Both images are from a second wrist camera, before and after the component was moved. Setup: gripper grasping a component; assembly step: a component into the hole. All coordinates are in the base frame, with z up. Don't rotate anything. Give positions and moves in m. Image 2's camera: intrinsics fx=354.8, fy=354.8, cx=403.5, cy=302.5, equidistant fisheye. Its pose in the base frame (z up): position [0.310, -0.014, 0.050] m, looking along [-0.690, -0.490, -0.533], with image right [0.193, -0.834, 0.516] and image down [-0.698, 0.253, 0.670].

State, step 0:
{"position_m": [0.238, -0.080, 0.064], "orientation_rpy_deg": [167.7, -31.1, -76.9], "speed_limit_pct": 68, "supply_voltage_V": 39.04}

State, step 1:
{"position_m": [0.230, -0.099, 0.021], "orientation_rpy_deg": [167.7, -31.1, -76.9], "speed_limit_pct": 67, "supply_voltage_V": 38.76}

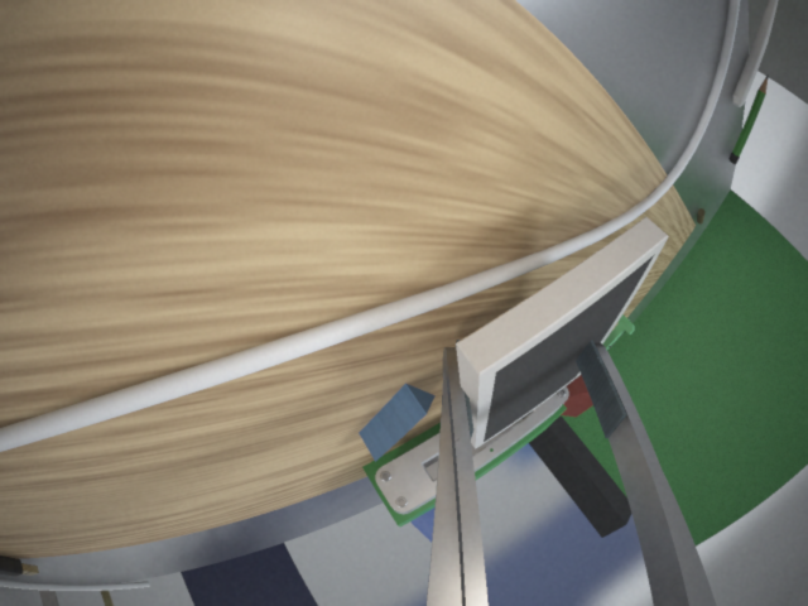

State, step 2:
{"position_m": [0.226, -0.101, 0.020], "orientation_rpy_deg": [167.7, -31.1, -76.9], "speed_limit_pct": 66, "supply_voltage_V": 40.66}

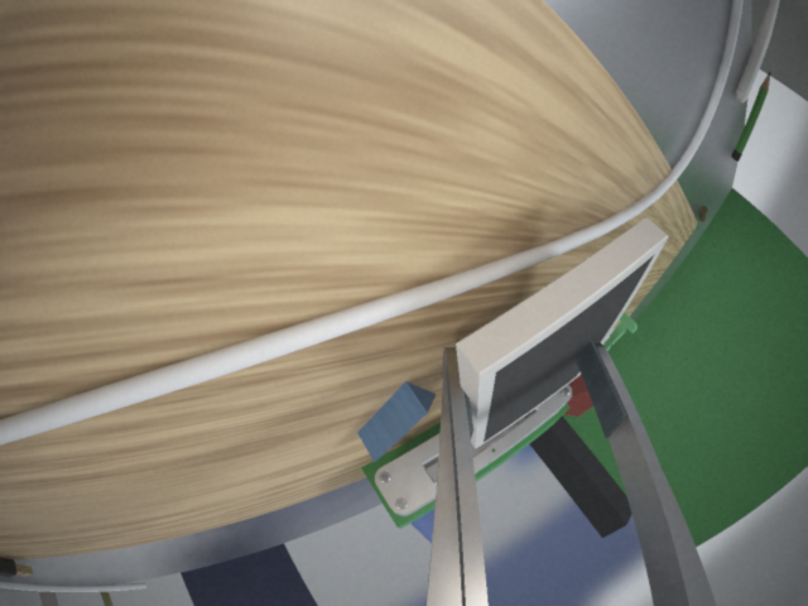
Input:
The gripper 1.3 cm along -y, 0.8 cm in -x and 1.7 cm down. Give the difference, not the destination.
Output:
[-0.008, -0.013, -0.017]
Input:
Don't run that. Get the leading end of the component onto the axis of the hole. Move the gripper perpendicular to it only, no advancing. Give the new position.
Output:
[0.220, -0.079, 0.019]
